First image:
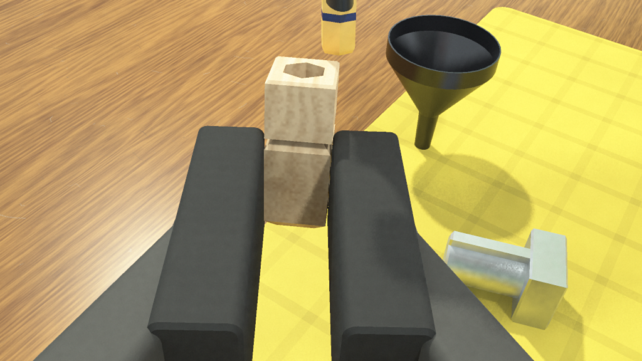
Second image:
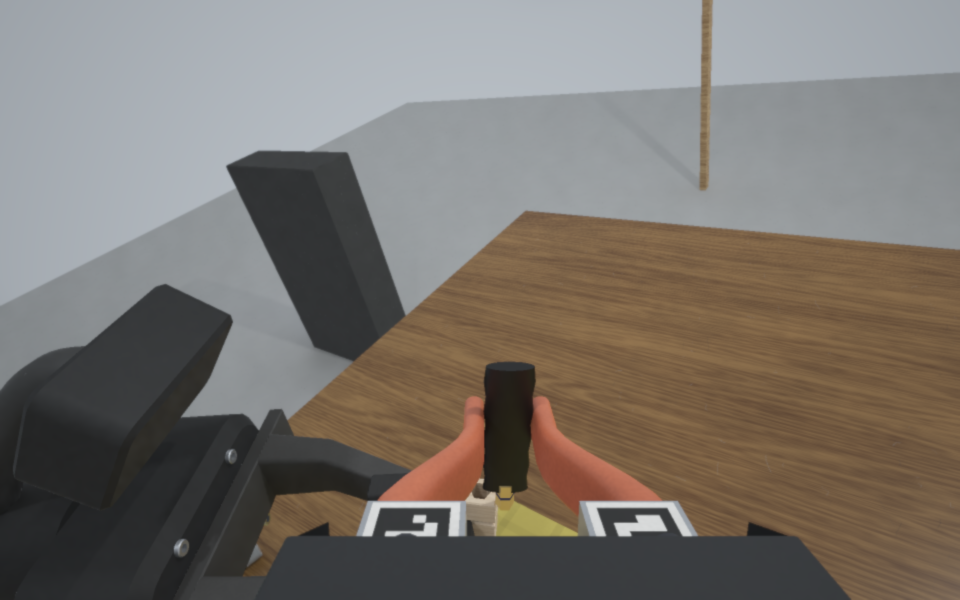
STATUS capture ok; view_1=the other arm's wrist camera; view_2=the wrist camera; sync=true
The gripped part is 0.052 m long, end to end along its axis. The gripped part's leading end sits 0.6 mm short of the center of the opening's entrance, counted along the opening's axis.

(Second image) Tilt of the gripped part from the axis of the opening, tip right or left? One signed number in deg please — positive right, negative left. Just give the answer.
0
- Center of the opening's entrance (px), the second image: (480, 490)
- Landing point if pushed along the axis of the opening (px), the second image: (504, 505)

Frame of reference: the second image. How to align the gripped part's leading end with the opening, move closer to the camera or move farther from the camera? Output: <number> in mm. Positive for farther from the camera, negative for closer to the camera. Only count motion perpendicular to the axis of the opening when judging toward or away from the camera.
4.9

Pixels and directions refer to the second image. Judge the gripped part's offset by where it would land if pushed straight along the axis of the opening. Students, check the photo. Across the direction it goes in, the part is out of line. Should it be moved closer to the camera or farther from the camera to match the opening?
Farther

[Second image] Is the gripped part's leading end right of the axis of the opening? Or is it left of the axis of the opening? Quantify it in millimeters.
Right, 7.3 mm
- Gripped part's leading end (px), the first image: (337, 50)
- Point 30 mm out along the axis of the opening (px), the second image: (480, 422)
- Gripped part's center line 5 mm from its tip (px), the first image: (338, 16)
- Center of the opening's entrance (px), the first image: (304, 70)
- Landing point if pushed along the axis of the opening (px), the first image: (337, 54)
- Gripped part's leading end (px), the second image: (504, 504)

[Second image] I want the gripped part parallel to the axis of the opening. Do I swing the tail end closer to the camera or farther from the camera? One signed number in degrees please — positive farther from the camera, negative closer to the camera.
-3

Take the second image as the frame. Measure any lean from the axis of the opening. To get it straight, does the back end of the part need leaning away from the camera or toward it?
Toward the camera

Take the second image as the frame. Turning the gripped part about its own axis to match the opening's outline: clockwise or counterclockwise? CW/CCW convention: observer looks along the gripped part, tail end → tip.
Clockwise

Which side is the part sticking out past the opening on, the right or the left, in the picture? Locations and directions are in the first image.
right
